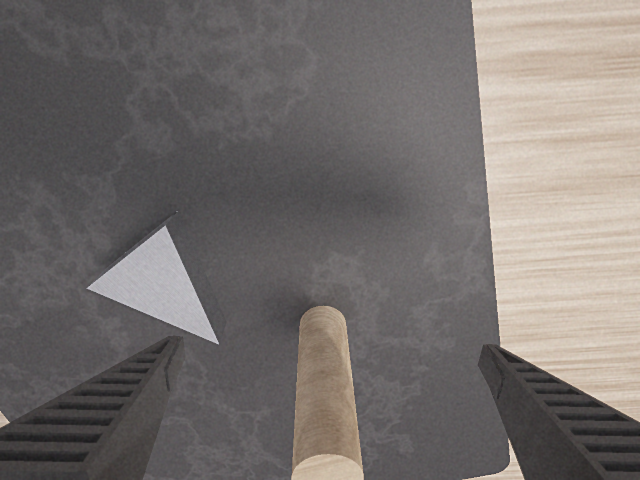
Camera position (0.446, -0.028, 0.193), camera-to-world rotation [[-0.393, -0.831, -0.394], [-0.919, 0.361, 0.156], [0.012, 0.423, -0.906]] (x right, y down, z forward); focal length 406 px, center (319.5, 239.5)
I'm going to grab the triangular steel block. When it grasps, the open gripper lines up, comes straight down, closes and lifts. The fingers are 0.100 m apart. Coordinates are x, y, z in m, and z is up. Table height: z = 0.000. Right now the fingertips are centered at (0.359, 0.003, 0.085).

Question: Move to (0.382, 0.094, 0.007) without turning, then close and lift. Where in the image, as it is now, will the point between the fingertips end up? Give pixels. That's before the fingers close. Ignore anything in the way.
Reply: (148, 274)

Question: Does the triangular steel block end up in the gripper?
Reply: Yes

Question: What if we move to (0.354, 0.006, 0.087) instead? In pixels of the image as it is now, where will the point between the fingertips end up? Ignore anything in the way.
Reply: (330, 369)

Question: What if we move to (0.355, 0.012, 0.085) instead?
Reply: (312, 366)

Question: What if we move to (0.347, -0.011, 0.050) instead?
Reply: (370, 305)

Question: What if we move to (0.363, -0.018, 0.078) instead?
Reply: (385, 309)
